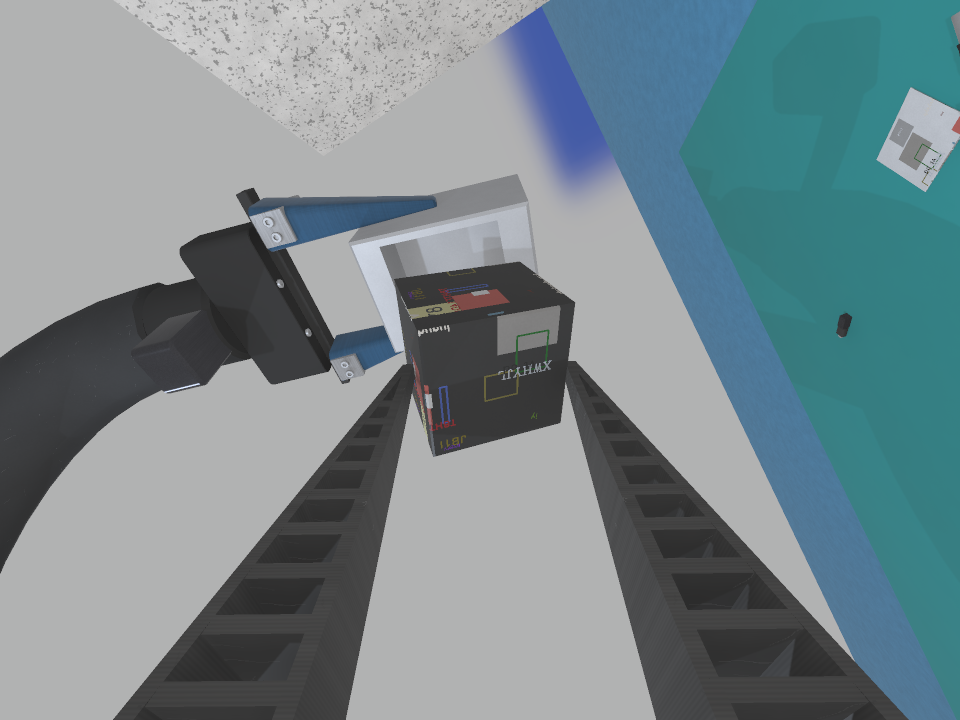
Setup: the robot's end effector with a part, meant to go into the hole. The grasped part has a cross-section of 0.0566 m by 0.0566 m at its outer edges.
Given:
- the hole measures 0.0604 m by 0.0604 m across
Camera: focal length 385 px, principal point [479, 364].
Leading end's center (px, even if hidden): [462, 327]
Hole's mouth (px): [452, 288]
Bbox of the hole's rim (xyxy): [379, 220, 517, 344]
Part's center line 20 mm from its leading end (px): [475, 347]
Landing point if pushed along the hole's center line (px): [464, 295]
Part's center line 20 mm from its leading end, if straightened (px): [460, 350]
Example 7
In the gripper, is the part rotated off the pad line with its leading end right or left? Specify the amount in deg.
19° left
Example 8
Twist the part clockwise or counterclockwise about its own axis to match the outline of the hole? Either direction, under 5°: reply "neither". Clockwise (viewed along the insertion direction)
Counterclockwise
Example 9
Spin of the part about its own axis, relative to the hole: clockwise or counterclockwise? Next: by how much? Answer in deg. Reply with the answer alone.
12° clockwise
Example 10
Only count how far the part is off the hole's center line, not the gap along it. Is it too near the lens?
No
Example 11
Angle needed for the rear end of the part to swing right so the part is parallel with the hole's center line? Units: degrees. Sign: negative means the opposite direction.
-18
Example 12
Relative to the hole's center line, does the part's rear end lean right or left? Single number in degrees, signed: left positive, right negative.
-18
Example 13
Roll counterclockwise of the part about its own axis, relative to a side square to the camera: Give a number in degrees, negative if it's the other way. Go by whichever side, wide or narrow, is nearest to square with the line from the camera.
-27
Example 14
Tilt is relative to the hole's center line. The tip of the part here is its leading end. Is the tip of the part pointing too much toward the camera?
No
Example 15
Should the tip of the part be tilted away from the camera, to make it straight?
No
